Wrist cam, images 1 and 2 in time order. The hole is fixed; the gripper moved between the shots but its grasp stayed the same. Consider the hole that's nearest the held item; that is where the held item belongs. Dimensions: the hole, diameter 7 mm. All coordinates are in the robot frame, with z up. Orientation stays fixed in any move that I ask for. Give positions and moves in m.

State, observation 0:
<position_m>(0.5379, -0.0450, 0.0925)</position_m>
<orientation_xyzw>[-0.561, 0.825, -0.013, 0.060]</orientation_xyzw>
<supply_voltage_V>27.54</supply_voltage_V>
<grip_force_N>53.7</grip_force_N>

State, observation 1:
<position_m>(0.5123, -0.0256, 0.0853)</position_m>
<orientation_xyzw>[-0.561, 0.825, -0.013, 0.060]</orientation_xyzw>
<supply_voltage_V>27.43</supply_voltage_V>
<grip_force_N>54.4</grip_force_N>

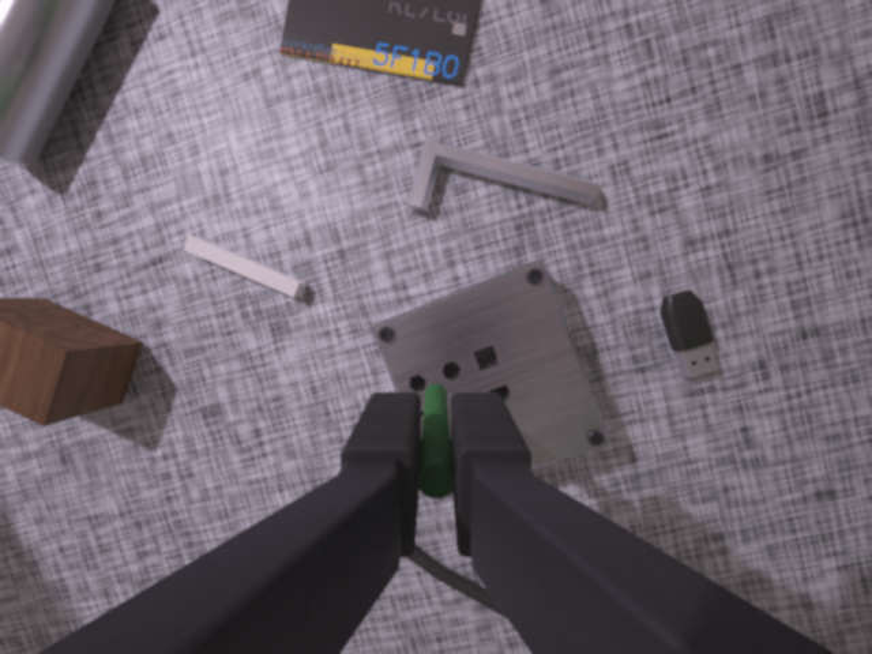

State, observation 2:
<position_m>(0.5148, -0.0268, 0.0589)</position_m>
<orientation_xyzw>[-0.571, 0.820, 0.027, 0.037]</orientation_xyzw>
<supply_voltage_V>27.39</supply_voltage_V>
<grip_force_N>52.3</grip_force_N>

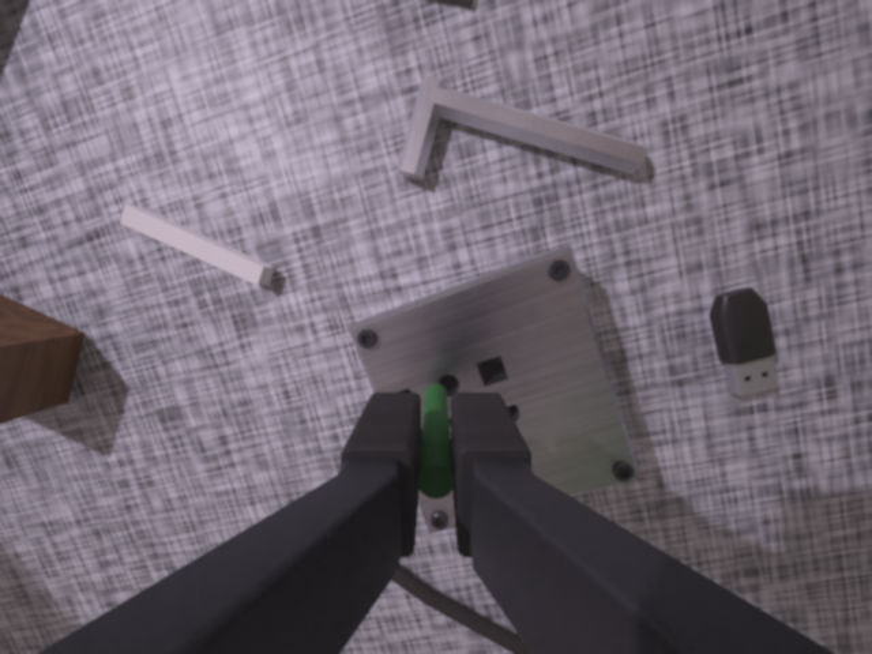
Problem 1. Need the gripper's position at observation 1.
(0.5123, -0.0256, 0.0853)
